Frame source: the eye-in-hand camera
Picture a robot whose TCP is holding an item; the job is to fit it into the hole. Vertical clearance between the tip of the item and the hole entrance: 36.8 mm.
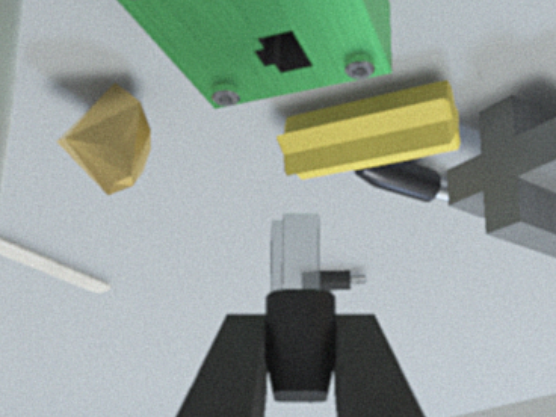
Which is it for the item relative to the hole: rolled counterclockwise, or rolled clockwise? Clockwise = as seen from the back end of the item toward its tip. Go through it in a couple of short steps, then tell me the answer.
Across its tip, its midline runs from x=277, y=224 to x=324, y=224
Matched to the hole, that would run from x=279, y=227 to x=323, y=221
So it's rolled about 20° clockwise
Final answer: Clockwise
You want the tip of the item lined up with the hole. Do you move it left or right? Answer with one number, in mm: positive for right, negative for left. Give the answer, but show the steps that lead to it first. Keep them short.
Tip at x=301, y=224, hole at x=286, y=52
Gap along the axis ≈ 36.8 mm
Pushed straight in, it lands at x=300, y=50
Its miss has a component of 14.9 px right
Scale that way ≈ 5.03 px/mm
Offset = 14.9 / 5.03 = 3.0 mm
Final answer: -3.0
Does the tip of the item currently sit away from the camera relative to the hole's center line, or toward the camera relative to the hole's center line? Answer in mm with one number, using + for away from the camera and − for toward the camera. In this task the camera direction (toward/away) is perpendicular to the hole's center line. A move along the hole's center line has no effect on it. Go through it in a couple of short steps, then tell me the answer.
Tip at x=301, y=224, hole at x=286, y=52
Gap along the axis ≈ 36.8 mm
Pushed straight in, it lands at x=300, y=50
Its miss has a component of 2.9 px toward the camera
Scale that way ≈ 3.1 px/mm
Offset = 2.9 / 3.1 = 0.9 mm
Final answer: -0.9
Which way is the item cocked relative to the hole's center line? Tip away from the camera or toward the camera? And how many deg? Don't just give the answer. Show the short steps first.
If it were straight, the item would be seen about 68° from end-on
It's seen about 67° from end-on
Its back end leans 68 - 67 = 1° toward the camera, so its tip points away from the camera
Final answer: Away, 1 degree
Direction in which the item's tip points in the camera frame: [0.00, -0.97, 0.22]
